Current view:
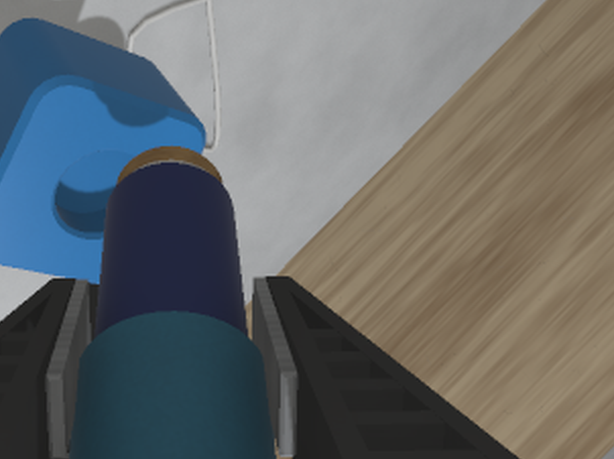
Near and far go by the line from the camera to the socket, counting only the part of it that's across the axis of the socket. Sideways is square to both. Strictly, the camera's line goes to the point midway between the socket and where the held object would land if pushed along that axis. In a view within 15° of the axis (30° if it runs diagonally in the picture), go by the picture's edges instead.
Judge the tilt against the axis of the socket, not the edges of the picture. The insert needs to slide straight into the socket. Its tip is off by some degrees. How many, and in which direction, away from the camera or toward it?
9.9 degrees, away from the camera.
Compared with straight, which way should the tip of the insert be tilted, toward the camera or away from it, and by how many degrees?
Toward the camera, 9.9°
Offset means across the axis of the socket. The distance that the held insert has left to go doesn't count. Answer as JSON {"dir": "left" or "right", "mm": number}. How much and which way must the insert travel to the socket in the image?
{"dir": "left", "mm": 11.3}
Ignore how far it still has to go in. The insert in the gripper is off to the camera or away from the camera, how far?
To the camera, 7.1 mm.
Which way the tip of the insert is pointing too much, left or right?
It points too much to the right.
